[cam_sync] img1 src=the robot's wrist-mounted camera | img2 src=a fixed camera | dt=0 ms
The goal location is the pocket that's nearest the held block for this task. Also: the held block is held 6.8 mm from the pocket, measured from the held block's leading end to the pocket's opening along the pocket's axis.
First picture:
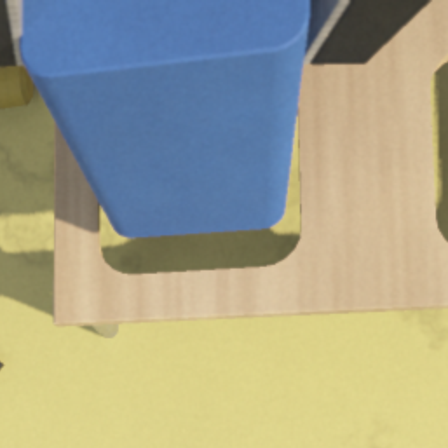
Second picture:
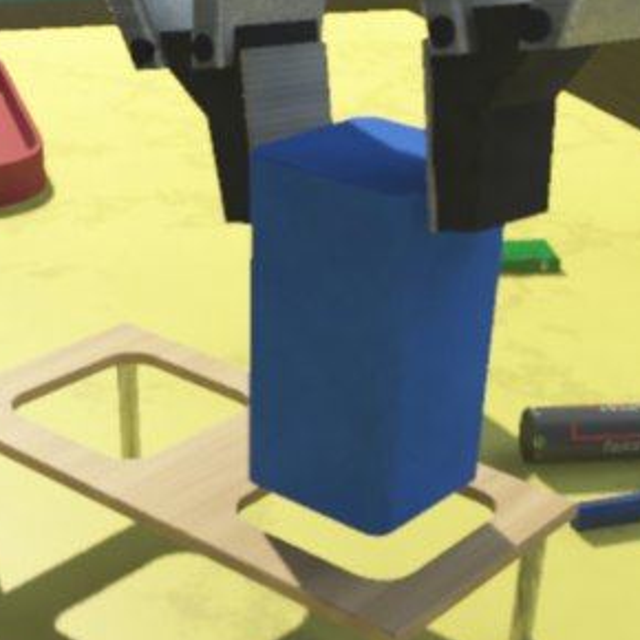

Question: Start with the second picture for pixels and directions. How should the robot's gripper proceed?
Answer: It's lined up and straight, so guide it straight in.
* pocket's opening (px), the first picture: (196, 172)
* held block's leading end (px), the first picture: (195, 149)
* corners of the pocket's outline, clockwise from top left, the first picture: (97, 87), (297, 65), (302, 264), (97, 276)
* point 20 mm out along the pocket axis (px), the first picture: (187, 126)
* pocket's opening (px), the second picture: (367, 506)
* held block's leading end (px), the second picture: (362, 477)
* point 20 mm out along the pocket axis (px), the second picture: (373, 411)
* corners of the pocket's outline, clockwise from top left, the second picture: (219, 509), (350, 436), (512, 503), (388, 589)
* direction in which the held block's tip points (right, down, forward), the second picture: [-0.04, 0.82, 0.56]
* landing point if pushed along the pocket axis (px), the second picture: (361, 508)
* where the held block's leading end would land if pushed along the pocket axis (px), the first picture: (197, 164)

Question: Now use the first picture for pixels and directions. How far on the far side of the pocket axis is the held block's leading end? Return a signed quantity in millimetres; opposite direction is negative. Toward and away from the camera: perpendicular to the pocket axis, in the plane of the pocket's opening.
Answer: 1.6

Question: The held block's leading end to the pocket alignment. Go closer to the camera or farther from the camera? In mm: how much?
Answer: closer, 1.6 mm
